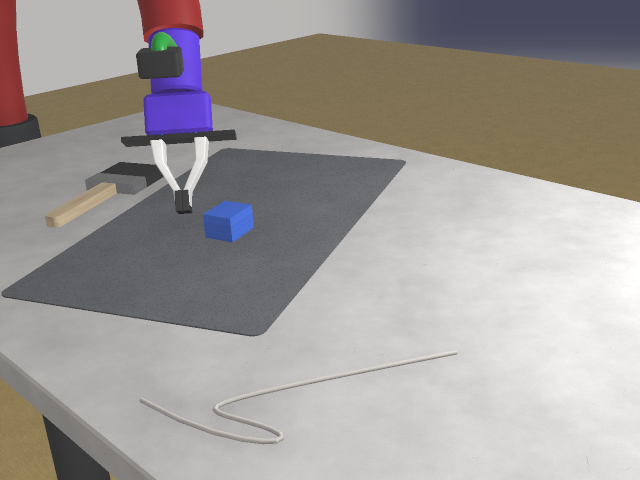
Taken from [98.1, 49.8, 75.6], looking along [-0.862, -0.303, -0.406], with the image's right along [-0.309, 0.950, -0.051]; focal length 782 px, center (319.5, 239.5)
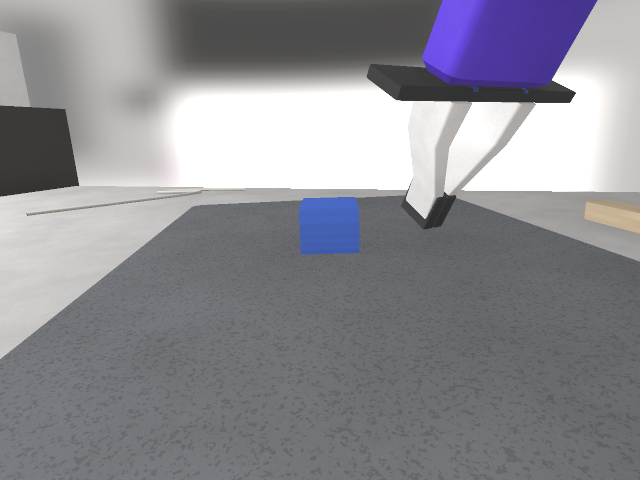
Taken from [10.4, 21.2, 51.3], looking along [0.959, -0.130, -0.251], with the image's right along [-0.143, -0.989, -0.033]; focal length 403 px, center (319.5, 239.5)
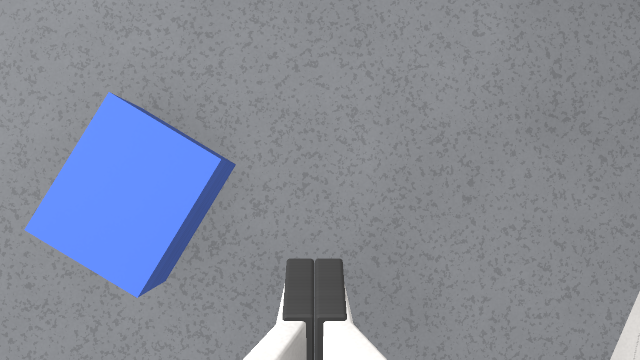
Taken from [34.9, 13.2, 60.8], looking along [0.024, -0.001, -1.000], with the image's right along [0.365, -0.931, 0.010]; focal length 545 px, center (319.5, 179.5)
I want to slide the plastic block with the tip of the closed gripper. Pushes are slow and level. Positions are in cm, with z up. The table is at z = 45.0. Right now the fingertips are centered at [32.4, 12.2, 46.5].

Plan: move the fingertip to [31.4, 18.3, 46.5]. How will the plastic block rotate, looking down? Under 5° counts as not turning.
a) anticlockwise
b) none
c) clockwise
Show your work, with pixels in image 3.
The push goes from [314, 293] to [81, 242].
In image 3, it goes mostly left.
The center of mass is at [139, 194].
The push's line passes below the center of mass.
Pushing left, below the center of mass, turns it clockwise.
Answer: c
